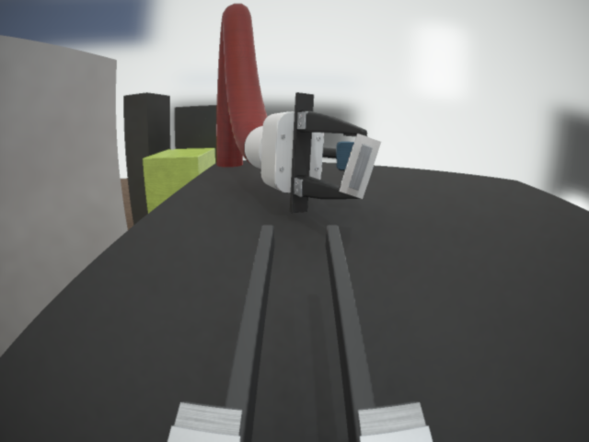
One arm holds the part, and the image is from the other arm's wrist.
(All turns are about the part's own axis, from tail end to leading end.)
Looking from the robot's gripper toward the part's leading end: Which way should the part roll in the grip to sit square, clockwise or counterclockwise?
Clockwise

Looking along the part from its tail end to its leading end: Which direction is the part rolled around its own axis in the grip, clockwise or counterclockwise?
Counterclockwise

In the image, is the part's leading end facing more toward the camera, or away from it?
Toward
